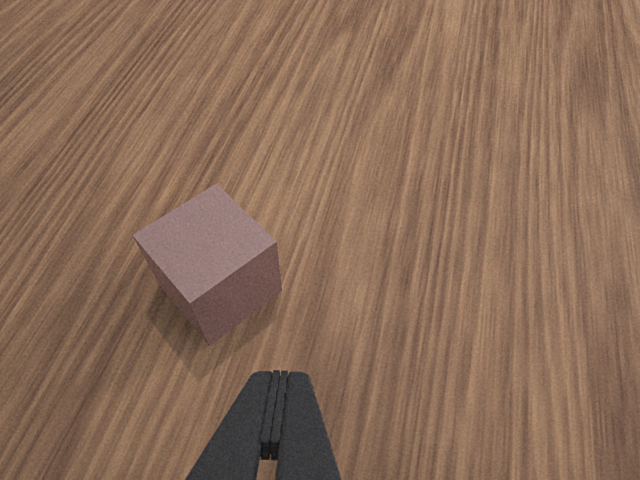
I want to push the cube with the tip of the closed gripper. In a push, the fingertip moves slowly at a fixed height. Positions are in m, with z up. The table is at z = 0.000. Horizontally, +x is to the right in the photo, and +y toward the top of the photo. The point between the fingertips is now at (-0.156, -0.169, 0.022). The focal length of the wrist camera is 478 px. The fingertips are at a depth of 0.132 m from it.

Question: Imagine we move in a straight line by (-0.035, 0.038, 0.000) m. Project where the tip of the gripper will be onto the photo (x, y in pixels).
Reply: (177, 261)

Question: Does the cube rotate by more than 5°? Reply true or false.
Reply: true

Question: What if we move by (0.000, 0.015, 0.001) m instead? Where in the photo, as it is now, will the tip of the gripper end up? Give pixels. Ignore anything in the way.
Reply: (282, 327)

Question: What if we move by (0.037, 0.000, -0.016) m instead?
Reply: (405, 395)

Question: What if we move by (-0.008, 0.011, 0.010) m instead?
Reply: (251, 326)

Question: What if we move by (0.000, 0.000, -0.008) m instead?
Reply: (282, 387)

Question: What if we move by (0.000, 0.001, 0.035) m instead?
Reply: (270, 320)

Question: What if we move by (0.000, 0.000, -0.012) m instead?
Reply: (282, 392)
